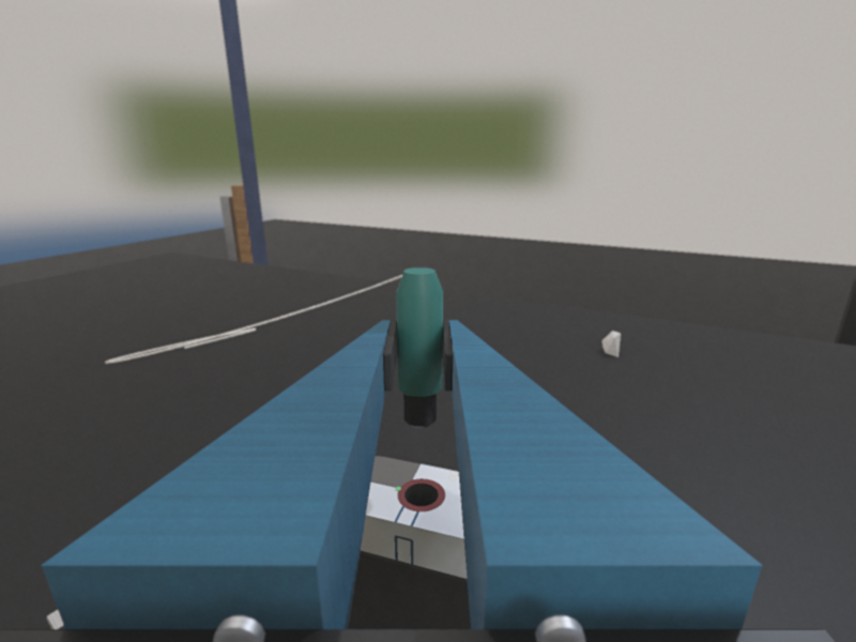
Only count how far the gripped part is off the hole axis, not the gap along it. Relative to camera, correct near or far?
Near

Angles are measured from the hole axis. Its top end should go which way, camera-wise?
Toward the camera.

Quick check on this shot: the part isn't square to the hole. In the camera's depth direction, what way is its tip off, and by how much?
Toward the camera, 2°

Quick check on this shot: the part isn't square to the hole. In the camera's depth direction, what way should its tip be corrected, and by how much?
Away from the camera, 2°
